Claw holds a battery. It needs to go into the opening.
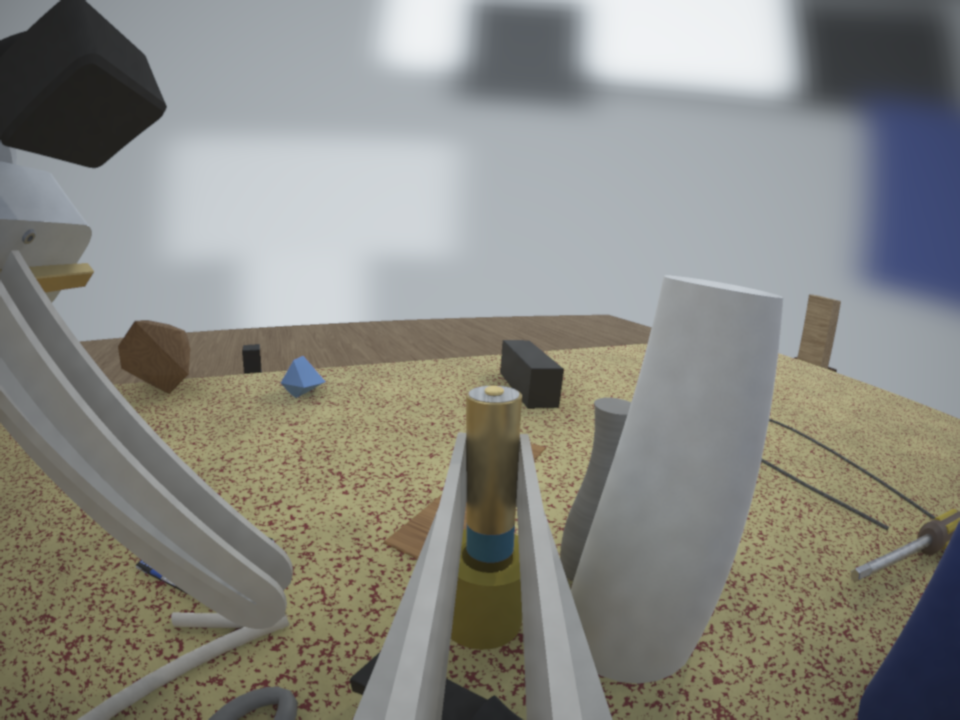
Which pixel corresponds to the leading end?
(490, 548)
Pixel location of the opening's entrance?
(487, 554)
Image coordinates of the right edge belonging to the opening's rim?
(513, 556)
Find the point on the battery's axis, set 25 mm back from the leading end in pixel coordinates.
(492, 478)
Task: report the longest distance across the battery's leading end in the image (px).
47
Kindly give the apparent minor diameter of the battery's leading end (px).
28
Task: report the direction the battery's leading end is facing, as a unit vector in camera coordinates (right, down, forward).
[-0.01, 0.97, 0.25]
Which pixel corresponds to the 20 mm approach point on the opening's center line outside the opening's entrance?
(492, 503)
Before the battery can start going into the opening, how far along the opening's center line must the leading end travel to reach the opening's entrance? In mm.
6 mm
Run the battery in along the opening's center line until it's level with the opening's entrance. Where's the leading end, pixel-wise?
(488, 563)
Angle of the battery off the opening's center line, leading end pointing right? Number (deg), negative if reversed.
+3
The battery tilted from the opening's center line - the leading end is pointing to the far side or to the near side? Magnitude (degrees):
1 degree to the near side
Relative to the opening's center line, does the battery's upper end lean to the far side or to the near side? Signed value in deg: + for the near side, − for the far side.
-1
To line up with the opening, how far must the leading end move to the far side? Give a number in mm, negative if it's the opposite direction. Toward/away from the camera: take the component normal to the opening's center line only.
+4
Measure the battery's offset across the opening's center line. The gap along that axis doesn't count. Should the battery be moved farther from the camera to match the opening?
Yes
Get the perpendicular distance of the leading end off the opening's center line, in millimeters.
4
